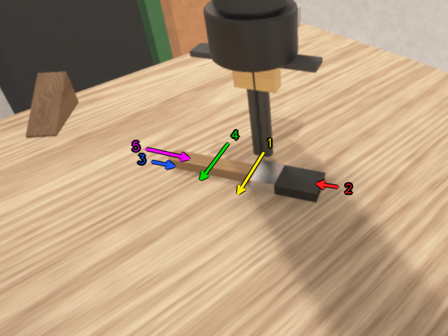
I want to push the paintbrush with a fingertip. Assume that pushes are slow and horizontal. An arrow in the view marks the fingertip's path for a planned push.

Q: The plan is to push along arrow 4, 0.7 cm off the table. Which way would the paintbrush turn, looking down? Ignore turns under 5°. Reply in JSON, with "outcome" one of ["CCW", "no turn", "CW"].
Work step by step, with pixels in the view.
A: The push goes from [227, 143] to [201, 179].
In the view, it goes mostly down.
The center of mass is at [253, 174].
The push's line passes left of the center of mass.
Pushing down, left of the center of mass, turns it counterclockwise.
Answer: {"outcome": "CCW"}
